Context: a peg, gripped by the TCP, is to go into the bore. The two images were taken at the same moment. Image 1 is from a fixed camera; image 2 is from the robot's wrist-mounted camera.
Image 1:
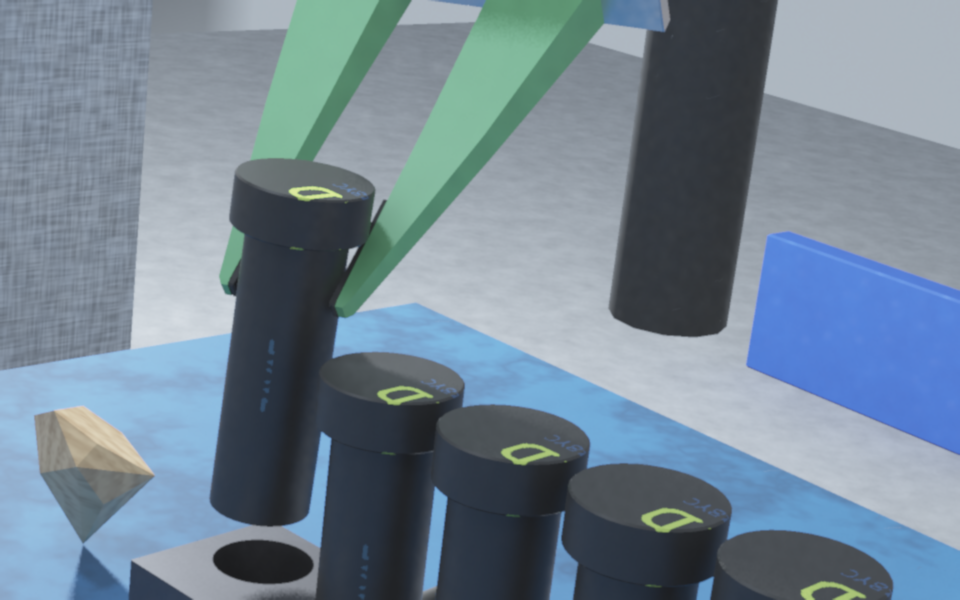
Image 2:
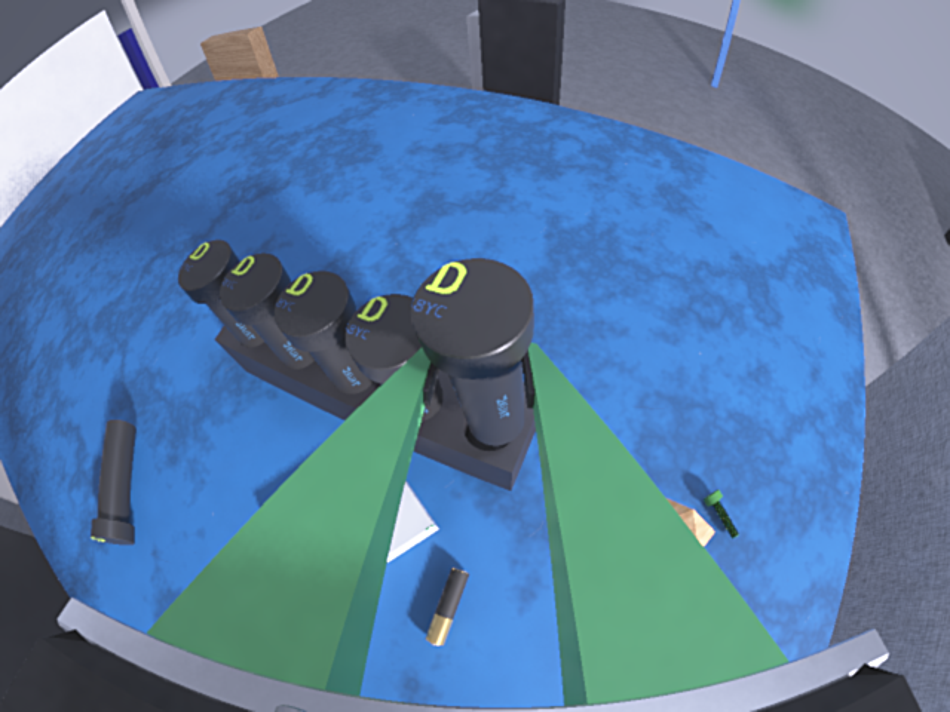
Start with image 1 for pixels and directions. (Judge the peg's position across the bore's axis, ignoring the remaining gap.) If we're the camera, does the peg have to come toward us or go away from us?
toward us

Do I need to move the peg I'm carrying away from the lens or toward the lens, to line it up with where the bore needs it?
I need to move it toward the lens.

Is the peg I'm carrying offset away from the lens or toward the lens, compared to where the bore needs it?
It's offset away from the lens.

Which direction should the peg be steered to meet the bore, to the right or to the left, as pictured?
It should be steered to the right.

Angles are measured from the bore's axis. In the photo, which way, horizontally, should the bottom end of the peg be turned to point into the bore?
Right
